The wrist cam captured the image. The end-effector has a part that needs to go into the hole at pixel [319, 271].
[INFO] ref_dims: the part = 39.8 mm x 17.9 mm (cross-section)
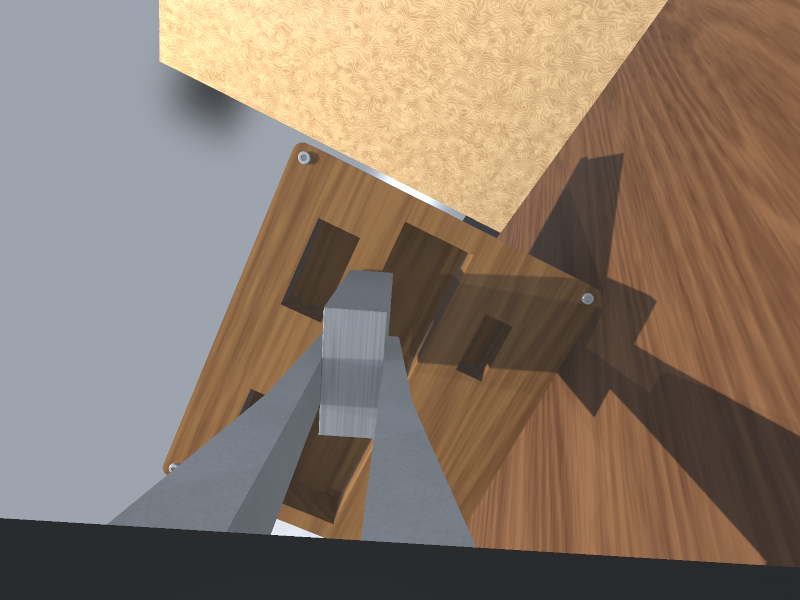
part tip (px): (368, 316)
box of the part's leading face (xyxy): [345, 269, 393, 362]
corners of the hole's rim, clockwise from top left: (318, 217), (360, 238), (321, 322), (280, 304)
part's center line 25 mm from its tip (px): (363, 334)
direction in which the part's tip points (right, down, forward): [-0.01, -0.23, 0.97]
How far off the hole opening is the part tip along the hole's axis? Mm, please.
Can't tell exactly when looking along the axis: about 0 to 20 mm. A look from the side would help.
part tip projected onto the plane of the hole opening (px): (369, 315)
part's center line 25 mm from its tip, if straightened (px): (363, 334)
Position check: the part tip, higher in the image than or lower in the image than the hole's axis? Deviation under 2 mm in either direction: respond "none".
lower
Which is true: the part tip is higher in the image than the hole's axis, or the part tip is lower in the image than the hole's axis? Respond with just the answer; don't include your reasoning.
lower
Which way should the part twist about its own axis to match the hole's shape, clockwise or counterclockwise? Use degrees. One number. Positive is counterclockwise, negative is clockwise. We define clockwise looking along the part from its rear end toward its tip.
-21.3
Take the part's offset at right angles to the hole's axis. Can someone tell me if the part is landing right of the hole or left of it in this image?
It's landing right of it.
